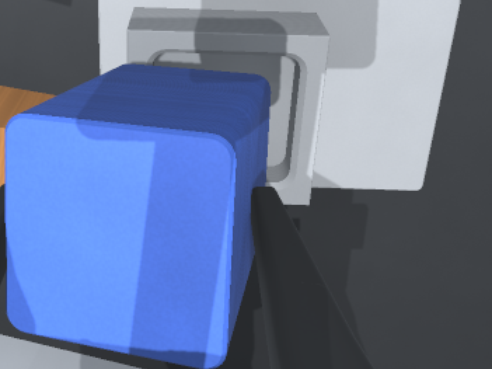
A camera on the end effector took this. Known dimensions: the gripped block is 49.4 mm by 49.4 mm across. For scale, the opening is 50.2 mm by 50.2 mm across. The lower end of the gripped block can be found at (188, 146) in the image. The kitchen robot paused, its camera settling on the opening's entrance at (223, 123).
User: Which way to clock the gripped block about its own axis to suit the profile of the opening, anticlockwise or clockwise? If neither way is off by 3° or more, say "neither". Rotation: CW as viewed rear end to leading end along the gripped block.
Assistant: neither
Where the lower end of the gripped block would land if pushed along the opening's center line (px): (188, 113)

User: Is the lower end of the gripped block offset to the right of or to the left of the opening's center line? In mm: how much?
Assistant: 11.9 mm left

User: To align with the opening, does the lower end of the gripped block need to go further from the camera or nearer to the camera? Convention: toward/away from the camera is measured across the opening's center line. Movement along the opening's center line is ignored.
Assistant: Further

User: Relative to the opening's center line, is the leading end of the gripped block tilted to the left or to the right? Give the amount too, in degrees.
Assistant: 13° right
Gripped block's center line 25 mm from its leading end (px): (165, 174)
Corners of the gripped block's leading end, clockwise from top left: (117, 64), (269, 77), (260, 230), (114, 209)
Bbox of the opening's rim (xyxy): [150, 54, 303, 186]
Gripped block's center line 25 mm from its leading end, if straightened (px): (186, 195)
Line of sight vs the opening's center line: 30°

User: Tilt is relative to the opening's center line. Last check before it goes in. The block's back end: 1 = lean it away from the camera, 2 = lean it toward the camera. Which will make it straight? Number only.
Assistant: 1

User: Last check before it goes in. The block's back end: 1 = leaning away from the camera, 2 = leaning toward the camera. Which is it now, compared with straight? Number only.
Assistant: 2
